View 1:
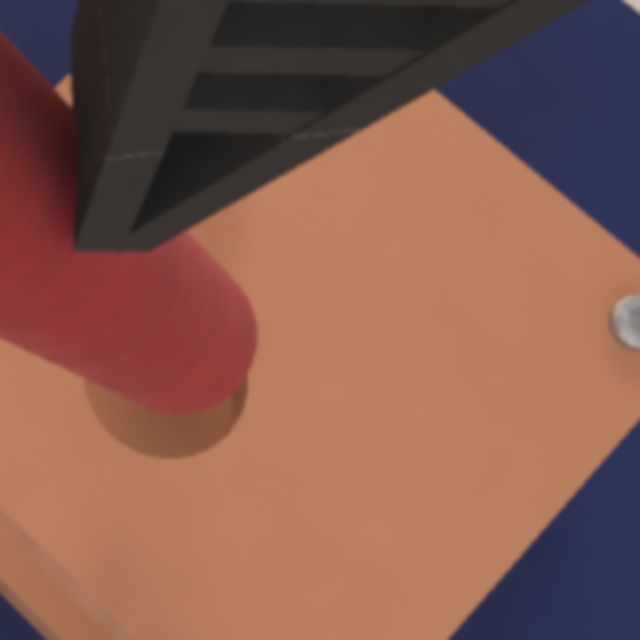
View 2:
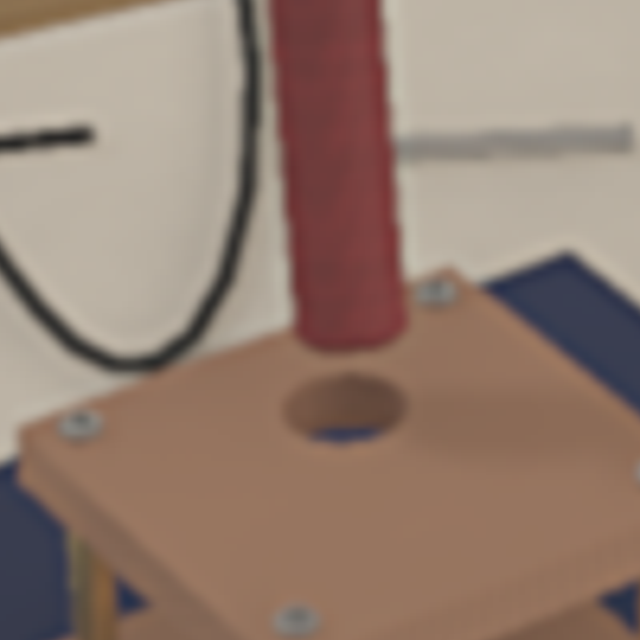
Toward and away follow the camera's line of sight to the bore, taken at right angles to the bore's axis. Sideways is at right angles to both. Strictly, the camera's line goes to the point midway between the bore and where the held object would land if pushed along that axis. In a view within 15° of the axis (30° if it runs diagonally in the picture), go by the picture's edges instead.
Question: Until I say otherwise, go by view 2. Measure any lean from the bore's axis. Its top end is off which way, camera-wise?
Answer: Away from the camera.
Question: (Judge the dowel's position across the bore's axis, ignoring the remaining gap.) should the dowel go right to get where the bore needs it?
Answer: no
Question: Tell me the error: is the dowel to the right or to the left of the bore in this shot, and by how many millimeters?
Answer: To the right, 1.2 millimeters
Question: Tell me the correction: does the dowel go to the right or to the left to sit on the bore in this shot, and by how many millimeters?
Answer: To the left, 1.2 millimeters
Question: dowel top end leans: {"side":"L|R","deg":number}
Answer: {"side":"L","deg":2}
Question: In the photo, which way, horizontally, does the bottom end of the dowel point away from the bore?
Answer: Right
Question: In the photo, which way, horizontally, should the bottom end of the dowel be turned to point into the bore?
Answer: Left
